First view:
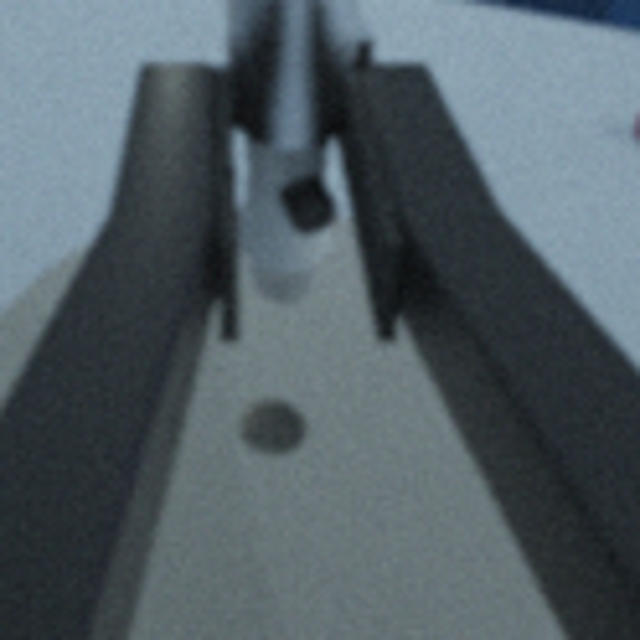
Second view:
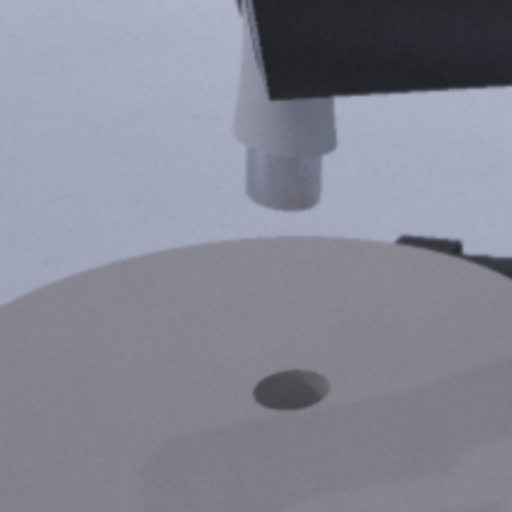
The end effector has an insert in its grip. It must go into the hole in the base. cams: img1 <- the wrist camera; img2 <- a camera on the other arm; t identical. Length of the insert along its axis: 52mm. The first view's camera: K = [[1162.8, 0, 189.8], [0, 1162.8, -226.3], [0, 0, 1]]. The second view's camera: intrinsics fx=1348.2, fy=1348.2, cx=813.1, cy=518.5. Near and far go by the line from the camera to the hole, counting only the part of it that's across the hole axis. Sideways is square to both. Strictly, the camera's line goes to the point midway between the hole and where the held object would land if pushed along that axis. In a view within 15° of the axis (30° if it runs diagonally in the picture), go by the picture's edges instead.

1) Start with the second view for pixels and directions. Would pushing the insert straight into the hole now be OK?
Not yet. Tilt the insert's back end 11 degrees left, pivoting on its tip. Move the insert 0.0032 m left and 0.0008 m towards the camera. Then push it straight in.
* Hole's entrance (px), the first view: (272, 426)
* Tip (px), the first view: (282, 277)
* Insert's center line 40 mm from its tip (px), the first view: (290, 36)
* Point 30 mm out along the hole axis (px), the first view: (276, 245)
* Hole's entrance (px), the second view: (291, 389)
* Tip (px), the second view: (283, 196)
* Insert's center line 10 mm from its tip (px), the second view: (286, 118)
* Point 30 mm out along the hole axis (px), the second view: (252, 183)
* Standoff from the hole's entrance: 0.0276 m
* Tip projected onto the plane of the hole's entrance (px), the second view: (316, 383)
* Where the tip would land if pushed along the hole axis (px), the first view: (278, 445)
